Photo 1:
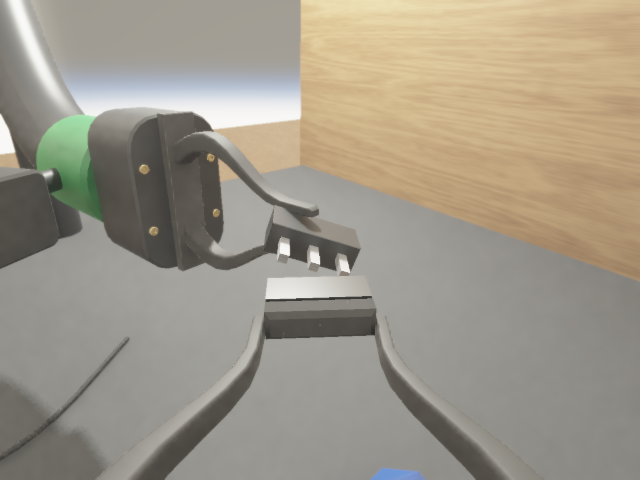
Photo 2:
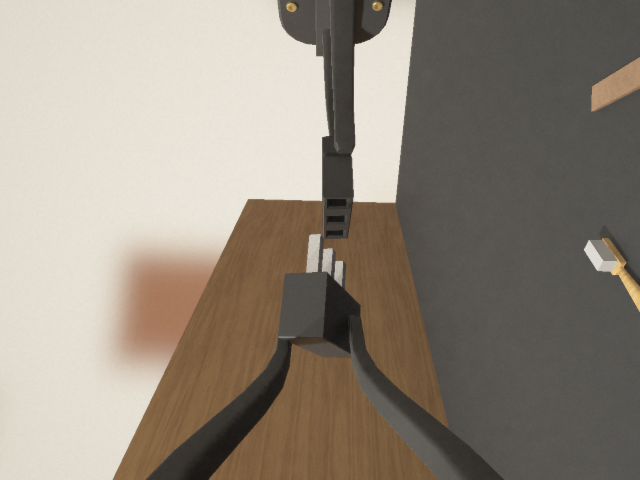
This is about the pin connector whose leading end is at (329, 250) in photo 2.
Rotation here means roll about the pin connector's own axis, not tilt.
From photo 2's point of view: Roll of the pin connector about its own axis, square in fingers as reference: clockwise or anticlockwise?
anticlockwise

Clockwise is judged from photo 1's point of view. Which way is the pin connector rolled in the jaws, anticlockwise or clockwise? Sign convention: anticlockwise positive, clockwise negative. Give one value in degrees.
-19

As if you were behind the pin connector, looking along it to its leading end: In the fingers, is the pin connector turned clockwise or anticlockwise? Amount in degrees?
anticlockwise, 19°
